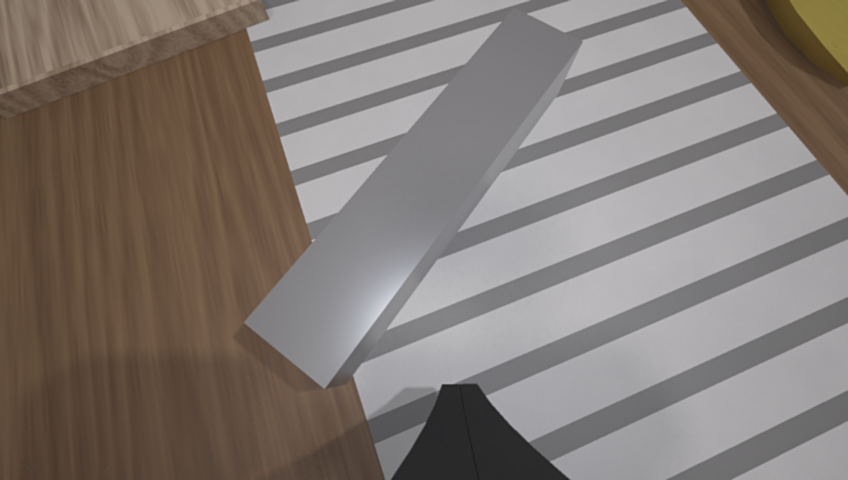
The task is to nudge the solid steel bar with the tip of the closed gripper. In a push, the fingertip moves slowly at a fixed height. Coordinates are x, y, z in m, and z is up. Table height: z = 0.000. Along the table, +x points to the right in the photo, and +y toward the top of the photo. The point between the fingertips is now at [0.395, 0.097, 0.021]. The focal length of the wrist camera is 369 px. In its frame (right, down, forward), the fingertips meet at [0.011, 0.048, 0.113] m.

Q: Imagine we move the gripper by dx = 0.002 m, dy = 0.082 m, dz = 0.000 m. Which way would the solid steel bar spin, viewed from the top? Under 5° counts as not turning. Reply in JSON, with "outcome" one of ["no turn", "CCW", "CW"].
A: {"outcome": "no turn"}

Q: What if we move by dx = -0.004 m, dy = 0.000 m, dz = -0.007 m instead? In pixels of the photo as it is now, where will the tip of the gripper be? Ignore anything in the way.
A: [444, 393]

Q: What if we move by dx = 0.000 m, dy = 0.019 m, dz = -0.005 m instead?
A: [455, 332]

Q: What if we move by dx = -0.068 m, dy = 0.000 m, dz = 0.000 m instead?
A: [237, 395]

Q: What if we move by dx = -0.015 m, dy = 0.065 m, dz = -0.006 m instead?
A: [412, 210]
